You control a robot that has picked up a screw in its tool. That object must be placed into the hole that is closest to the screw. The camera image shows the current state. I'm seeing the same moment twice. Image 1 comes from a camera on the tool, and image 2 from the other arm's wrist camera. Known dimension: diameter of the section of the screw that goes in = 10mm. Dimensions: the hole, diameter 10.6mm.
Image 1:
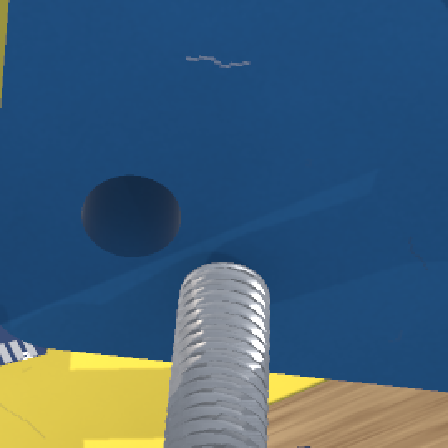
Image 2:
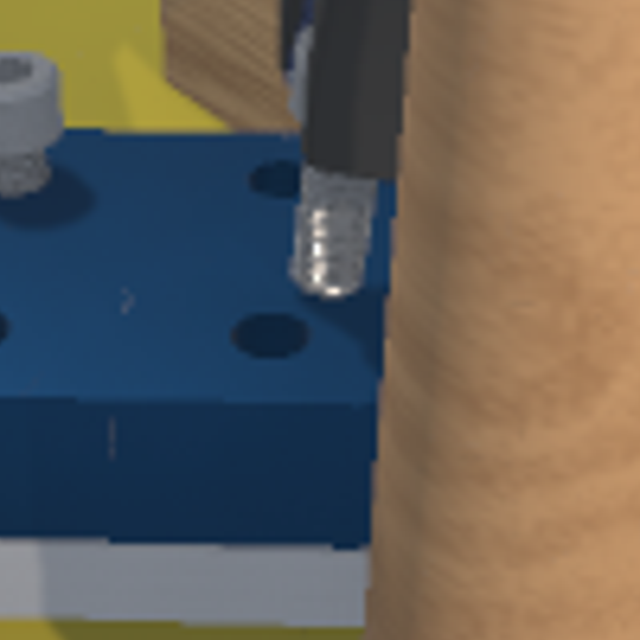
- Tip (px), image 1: (224, 293)
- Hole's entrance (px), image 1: (131, 216)
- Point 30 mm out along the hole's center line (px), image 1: (110, 428)
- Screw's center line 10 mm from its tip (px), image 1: (220, 365)
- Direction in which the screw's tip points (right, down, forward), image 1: [0.05, -0.52, 0.85]
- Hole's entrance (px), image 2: (271, 335)
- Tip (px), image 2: (326, 277)
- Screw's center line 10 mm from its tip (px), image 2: (335, 216)
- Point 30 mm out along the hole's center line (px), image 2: (269, 137)
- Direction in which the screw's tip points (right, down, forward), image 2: [-0.06, 0.72, 0.70]
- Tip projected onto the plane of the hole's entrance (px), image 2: (326, 289)
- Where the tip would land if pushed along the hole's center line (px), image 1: (224, 281)
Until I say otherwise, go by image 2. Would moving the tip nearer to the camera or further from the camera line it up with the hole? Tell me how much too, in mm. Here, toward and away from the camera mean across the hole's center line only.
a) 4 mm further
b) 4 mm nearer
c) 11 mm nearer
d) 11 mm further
c
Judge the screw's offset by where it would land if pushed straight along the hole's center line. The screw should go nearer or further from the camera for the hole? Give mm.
Nearer, 11 mm.
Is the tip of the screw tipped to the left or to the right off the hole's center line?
Left
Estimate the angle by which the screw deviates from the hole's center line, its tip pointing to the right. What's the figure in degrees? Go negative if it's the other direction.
-6
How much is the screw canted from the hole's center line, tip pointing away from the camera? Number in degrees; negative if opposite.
2
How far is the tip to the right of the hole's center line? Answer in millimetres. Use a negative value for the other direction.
7
